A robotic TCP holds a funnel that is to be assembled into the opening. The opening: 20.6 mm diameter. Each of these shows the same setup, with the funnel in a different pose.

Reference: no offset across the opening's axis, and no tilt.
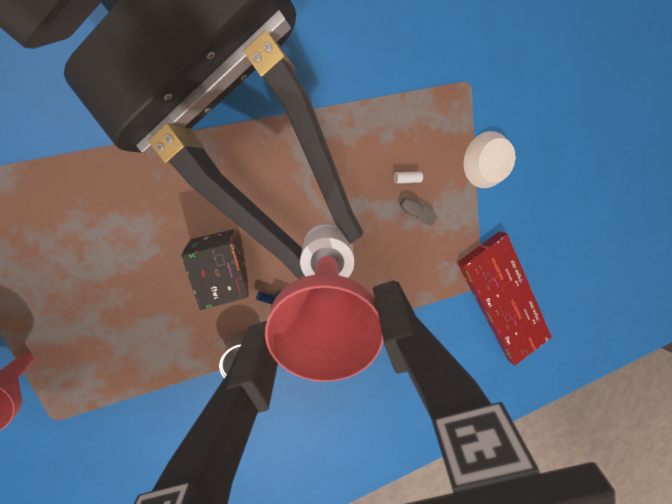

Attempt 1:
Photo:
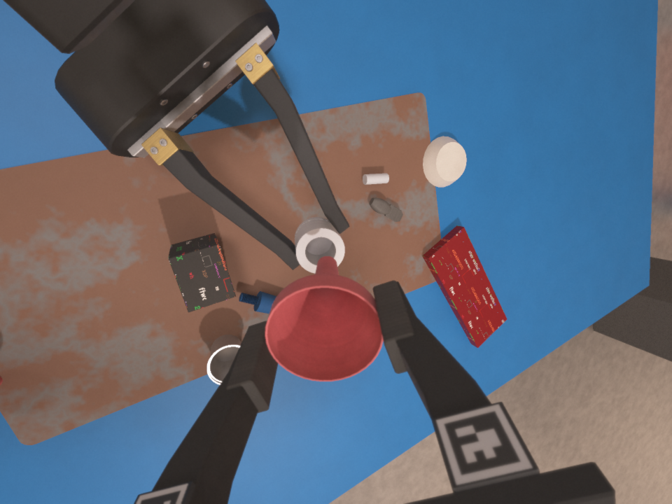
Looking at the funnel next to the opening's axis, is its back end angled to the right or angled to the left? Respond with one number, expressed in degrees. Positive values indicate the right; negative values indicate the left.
-8
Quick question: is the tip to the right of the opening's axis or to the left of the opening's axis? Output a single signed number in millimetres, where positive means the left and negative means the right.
-2
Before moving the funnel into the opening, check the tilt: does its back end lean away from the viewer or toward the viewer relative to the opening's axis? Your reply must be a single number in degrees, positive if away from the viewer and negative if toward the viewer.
0
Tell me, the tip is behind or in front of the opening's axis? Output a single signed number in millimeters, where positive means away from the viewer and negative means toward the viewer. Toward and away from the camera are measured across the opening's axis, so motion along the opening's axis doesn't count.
-1
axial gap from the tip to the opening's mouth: 25 mm

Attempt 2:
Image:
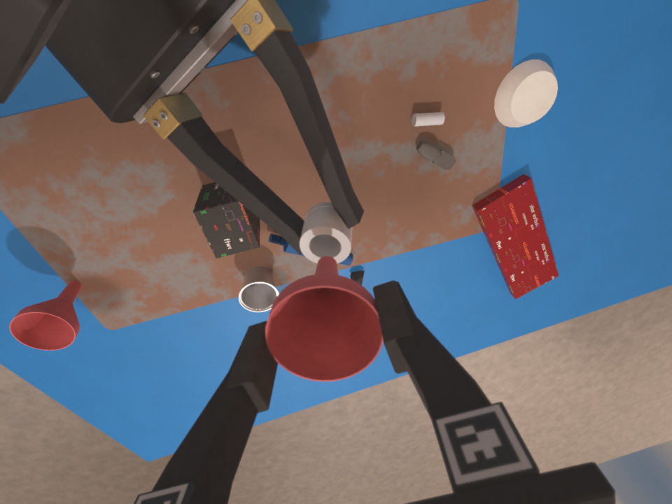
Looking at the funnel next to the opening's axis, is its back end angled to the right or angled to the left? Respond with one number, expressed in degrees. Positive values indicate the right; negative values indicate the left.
+2
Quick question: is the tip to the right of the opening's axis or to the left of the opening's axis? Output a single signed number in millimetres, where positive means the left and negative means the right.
-3
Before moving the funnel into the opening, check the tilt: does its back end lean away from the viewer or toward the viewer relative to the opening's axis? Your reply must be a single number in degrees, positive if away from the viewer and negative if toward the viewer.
-19
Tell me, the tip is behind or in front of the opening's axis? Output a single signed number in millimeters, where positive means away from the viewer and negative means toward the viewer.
-1
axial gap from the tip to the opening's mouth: 16 mm

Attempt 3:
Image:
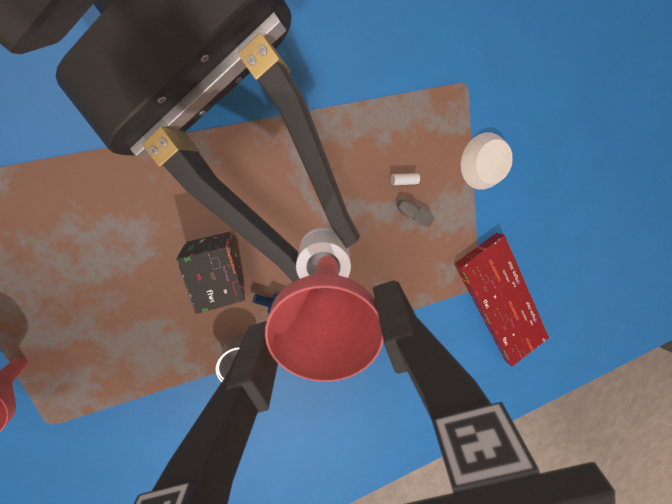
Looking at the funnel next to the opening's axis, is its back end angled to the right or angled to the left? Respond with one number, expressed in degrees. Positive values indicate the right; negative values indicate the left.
0
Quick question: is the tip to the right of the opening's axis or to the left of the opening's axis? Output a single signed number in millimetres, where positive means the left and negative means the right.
-2
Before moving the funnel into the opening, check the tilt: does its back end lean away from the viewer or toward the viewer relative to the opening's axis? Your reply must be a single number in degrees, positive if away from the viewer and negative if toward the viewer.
0
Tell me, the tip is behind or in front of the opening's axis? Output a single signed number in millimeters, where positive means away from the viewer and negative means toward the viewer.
-2
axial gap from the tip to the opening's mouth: 0 mm

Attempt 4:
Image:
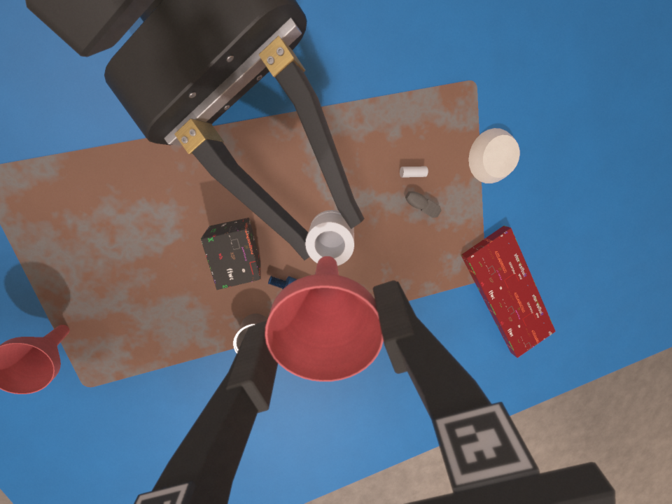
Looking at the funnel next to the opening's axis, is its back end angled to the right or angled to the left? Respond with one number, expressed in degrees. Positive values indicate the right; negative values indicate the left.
+3
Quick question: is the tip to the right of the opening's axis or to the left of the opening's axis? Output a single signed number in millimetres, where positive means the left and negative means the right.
0
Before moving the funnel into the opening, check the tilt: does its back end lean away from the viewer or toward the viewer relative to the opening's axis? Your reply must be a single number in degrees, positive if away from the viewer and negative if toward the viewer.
-1
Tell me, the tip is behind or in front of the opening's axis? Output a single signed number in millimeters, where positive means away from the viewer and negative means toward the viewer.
0
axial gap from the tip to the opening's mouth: 28 mm

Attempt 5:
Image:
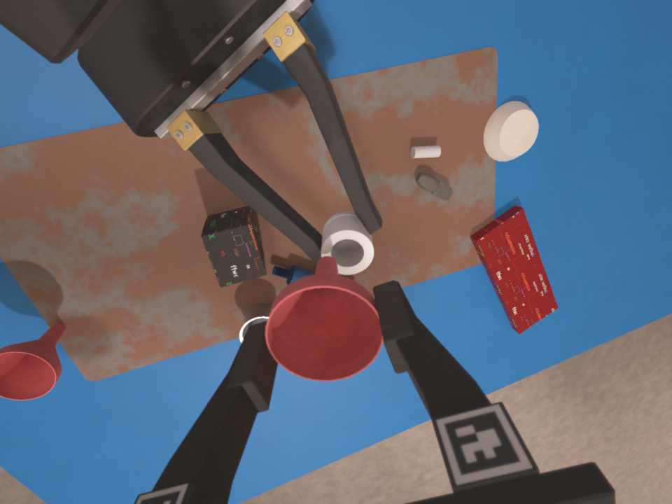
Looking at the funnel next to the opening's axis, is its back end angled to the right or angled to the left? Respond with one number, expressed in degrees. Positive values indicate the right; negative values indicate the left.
+1
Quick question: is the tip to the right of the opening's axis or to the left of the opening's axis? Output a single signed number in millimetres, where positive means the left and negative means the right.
+12
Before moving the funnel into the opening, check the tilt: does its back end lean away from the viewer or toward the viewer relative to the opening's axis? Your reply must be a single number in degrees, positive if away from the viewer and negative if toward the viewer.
-8
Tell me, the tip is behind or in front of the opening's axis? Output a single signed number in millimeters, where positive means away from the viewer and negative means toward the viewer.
+2
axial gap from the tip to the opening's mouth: 10 mm

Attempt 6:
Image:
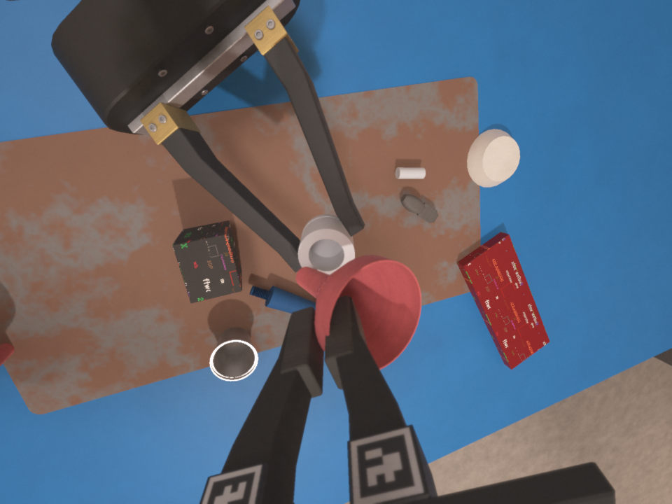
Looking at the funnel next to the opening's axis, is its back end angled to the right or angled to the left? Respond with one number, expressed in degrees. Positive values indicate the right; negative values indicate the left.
+30
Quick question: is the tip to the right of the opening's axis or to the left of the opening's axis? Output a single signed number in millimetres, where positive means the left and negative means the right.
+11
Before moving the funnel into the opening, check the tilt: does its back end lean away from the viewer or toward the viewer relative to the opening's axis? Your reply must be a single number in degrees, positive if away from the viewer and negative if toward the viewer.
-15
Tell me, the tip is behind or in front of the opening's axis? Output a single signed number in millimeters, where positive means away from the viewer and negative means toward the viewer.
+13
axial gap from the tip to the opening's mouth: 4 mm

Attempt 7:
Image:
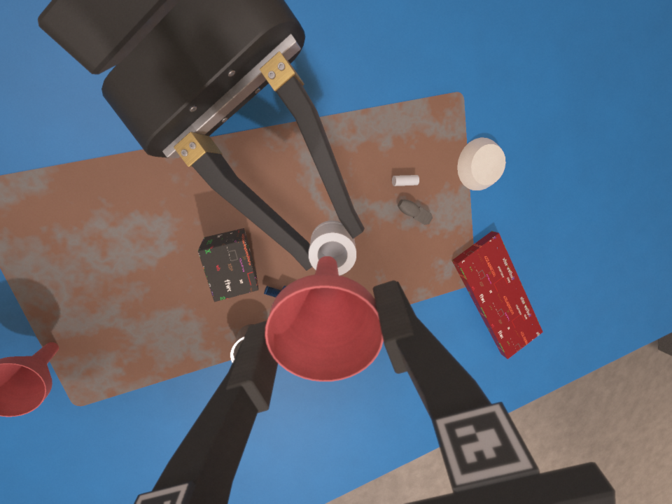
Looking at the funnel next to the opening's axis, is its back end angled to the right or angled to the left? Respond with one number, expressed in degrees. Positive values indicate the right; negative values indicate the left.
0
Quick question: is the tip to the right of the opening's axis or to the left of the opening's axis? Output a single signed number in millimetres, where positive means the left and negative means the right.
+3
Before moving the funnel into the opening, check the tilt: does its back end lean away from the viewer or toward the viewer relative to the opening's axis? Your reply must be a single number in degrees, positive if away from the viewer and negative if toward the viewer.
+1
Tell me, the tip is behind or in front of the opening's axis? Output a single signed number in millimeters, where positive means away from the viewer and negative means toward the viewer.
-7
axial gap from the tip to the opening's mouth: 29 mm
